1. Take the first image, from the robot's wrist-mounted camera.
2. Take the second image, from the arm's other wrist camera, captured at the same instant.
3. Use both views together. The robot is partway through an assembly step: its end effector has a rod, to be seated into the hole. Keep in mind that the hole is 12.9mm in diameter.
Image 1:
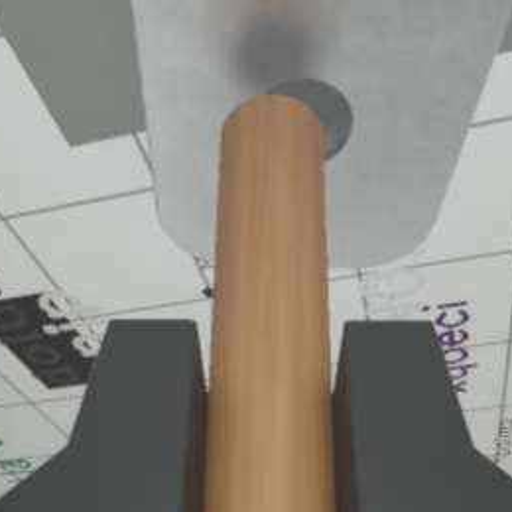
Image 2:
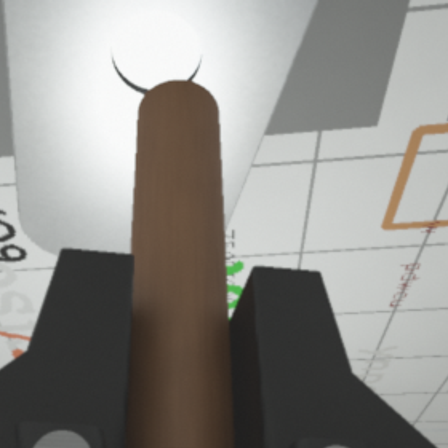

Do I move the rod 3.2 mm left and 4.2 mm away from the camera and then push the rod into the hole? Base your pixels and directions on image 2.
No. That move goes the wrong way. Shift the rod 3.2 mm left and 4.2 mm toward the camera. Then push it straight in.
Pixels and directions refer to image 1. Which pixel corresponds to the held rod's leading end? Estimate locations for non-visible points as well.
(271, 134)
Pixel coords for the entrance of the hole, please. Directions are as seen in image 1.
(301, 126)
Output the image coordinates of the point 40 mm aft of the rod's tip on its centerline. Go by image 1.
(269, 440)
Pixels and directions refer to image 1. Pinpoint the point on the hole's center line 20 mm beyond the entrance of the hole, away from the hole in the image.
(303, 251)
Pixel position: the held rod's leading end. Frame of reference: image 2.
(178, 111)
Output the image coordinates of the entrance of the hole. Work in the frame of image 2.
(156, 56)
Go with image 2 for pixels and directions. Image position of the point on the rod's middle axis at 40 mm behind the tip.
(177, 354)
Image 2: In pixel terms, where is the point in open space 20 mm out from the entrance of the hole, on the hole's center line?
(153, 158)
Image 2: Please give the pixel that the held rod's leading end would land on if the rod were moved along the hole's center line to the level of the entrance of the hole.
(178, 84)
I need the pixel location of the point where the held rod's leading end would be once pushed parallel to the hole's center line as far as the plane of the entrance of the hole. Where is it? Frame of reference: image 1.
(271, 98)
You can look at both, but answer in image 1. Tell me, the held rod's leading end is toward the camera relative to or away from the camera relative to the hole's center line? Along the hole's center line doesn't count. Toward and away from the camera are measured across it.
Toward
